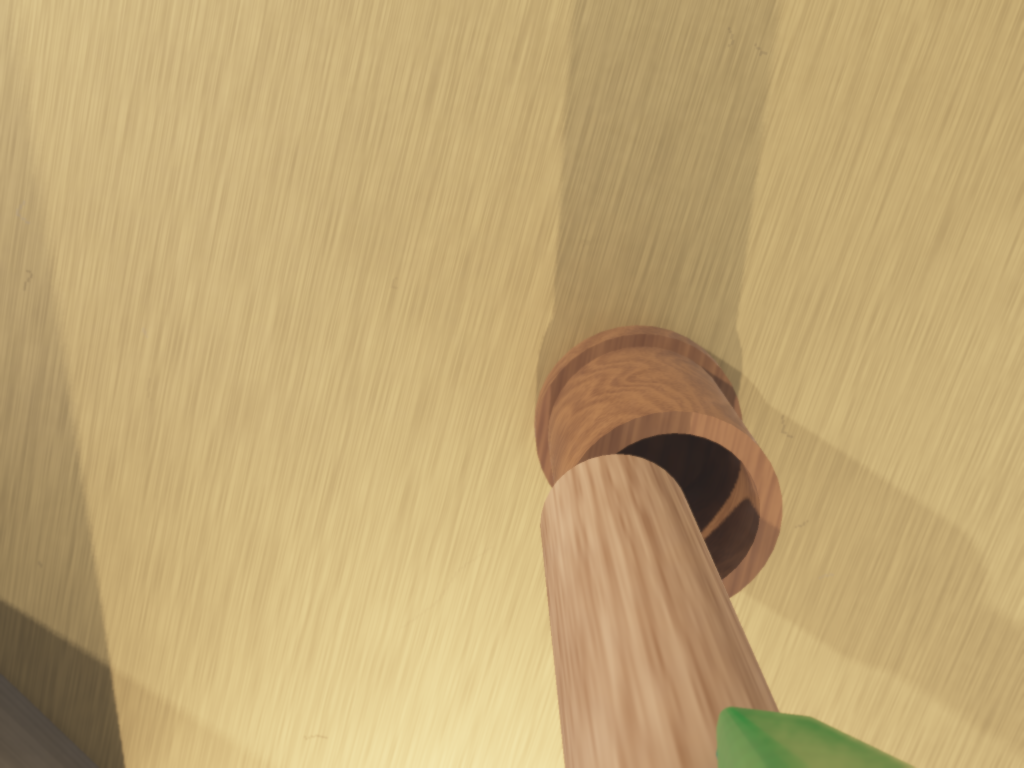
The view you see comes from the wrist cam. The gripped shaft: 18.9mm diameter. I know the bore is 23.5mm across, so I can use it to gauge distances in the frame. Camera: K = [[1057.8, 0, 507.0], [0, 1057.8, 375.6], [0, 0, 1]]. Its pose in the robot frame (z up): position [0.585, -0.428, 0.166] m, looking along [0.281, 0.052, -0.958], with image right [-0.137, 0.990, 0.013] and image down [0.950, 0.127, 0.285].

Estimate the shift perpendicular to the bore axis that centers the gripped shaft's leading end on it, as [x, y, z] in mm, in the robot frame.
[0.7, 8.4, 0.0]

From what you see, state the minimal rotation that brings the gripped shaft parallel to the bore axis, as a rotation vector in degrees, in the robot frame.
[0, 0, 0]

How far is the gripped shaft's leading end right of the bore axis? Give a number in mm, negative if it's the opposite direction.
-7.2

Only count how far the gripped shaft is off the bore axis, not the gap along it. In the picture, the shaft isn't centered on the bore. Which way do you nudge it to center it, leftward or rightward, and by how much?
Rightward, 7.2 mm

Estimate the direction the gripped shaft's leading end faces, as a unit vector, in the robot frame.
[0.00, 0.00, -1.00]

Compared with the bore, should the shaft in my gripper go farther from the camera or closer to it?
It should go farther from the camera.

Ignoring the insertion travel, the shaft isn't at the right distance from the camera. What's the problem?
It's too close to the camera.

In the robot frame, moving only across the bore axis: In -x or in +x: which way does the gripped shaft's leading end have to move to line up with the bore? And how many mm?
0.7 mm +x

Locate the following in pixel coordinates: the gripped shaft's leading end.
(614, 524)

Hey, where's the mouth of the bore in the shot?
(671, 516)

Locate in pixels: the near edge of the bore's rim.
(646, 437)

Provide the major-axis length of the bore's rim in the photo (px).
178

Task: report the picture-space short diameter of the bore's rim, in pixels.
161

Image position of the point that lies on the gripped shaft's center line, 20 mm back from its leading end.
(635, 602)

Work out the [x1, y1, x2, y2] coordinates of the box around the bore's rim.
[582, 433, 759, 596]

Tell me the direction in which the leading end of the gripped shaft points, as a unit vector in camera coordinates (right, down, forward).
[-0.01, -0.29, 0.96]

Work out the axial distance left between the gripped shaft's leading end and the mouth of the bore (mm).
6.2

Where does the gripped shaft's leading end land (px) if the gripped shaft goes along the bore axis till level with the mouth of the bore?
(609, 504)

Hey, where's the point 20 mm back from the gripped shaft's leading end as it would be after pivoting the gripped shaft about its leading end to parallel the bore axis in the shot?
(635, 602)
